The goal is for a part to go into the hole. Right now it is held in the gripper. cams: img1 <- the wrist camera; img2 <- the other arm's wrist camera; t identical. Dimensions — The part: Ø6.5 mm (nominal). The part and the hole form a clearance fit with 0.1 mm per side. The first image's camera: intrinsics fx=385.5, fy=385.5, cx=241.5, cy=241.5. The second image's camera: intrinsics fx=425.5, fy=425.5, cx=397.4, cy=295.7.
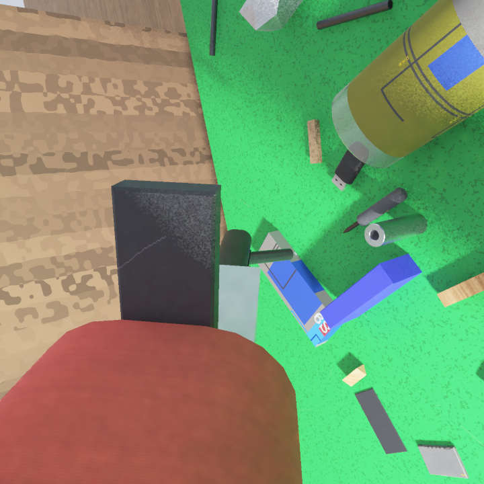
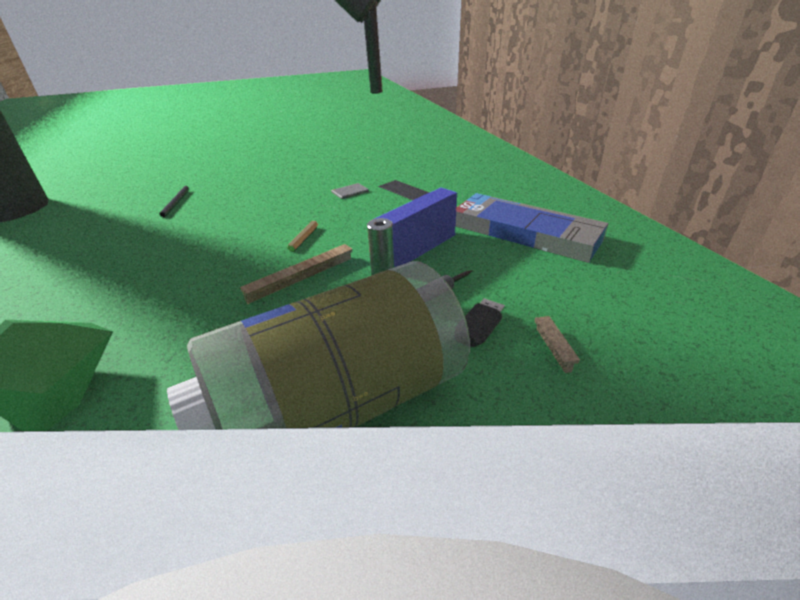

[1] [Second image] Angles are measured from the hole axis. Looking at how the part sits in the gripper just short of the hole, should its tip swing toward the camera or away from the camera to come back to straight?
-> Its tip should swing 7° toward the camera.

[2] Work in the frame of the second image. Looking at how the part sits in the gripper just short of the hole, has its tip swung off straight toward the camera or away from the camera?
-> Its tip has swung 7° away from the camera.

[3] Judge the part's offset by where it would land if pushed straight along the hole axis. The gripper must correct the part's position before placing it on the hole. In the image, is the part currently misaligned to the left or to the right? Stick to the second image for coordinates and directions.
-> To the right

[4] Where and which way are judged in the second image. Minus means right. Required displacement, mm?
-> 2.4 mm

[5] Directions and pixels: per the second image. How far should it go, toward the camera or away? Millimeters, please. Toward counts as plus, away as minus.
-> -1.2 mm

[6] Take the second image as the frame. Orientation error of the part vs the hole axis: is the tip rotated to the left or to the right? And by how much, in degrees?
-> Right, 2°
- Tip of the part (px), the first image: x=289, y=254
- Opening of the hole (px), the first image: x=373, y=235
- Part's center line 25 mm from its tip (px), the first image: x=254, y=257
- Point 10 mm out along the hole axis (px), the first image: x=364, y=237
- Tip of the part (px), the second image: x=376, y=91
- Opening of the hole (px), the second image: x=379, y=223
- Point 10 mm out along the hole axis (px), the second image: x=378, y=208
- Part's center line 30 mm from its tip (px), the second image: x=370, y=22
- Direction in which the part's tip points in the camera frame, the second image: [0.05, 0.73, 0.68]
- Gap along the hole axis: 73.8 mm
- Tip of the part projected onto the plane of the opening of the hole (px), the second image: x=383, y=224
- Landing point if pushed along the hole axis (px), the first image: x=370, y=233
